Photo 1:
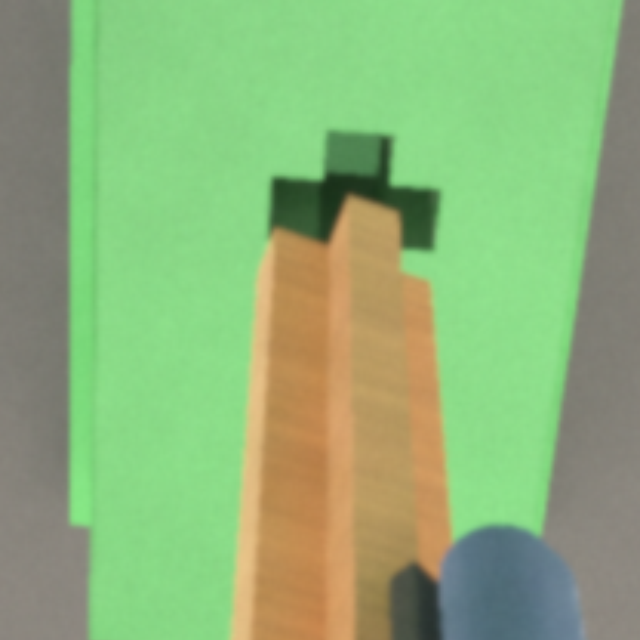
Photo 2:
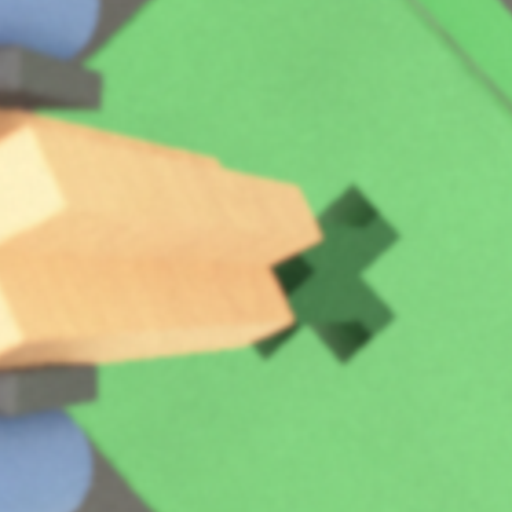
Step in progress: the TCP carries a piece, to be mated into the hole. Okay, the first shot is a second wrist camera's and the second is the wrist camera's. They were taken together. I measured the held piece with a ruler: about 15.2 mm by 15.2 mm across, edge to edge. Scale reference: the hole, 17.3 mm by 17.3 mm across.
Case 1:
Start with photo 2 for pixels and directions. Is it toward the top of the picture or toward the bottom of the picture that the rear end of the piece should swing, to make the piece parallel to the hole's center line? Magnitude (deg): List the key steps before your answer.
Tip at (231, 252)
50 mm back along its center line: (80, 242)
If it were straight, that would be at (76, 242)
The difference has a component of 0.3 px toward the top of the picture
At about 15.23 px/mm, that's 0.3 / 15.23 = 0.0 mm
Its rear end leans asin(0.0 / 50) = 0° that way
So: 0°
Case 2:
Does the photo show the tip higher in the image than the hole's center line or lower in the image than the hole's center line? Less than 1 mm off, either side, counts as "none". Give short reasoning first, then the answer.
Tip at (231, 252), hole at (309, 272)
Gap along the axis ≈ 21.6 mm
Pushed straight in, it lands at (278, 256)
Its miss has a component of 16.6 px toward the top of the picture
Scale that way ≈ 10.7 px/mm
Offset = 16.6 / 10.7 = 1.6 mm
So: higher
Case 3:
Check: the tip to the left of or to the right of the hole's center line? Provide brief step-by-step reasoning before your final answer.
Tip at (231, 252), hole at (309, 272)
Gap along the axis ≈ 21.6 mm
Pushed straight in, it lands at (278, 256)
Its miss has a component of 30.9 px to the left
Scale that way ≈ 10.54 px/mm
Offset = 30.9 / 10.54 = 2.9 mm
So: left
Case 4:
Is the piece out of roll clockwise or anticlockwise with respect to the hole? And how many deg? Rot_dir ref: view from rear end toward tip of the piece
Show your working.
Across its tip, its midline runs from (192, 173) to (269, 333)
Matched to the hole, that would run from (173, 187) to (290, 319)
So it's rolled about 16° clockwise
So: 16° clockwise
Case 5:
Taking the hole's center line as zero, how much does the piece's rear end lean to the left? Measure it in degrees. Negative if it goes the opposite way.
0
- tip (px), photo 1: (344, 275)
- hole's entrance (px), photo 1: (353, 214)
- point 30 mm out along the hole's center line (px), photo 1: (354, 348)
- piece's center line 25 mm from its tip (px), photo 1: (345, 406)
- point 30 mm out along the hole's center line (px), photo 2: (245, 270)
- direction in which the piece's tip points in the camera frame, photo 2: [0.26, -0.06, 0.96]
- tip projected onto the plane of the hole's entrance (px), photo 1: (345, 184)
